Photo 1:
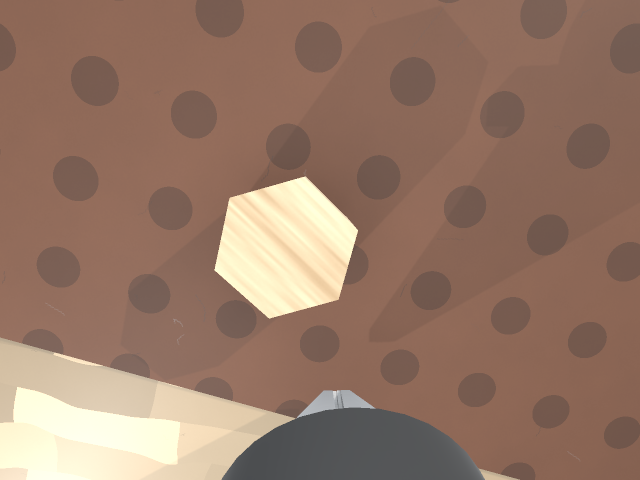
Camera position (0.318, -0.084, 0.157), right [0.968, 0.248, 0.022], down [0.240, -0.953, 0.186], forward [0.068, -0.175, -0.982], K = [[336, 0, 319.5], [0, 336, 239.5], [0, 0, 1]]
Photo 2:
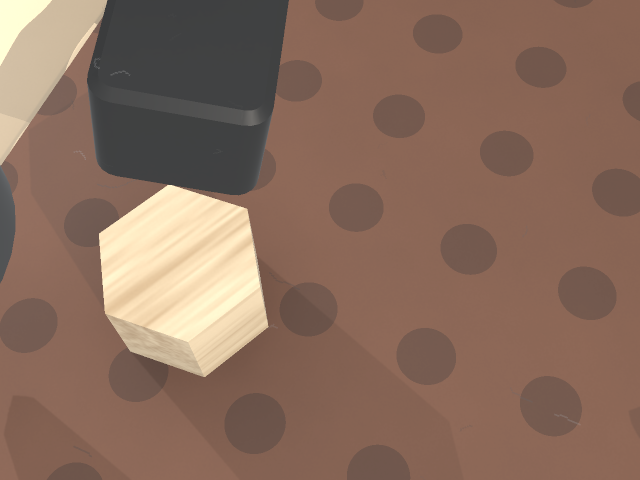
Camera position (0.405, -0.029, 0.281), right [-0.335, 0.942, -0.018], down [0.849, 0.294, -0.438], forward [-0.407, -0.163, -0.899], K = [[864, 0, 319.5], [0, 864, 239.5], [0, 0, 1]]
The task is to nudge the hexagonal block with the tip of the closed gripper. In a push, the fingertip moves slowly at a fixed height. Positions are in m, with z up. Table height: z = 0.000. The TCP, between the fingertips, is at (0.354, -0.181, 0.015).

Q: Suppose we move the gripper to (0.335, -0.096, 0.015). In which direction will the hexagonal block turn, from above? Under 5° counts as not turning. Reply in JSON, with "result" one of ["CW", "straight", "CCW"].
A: {"result": "CCW"}
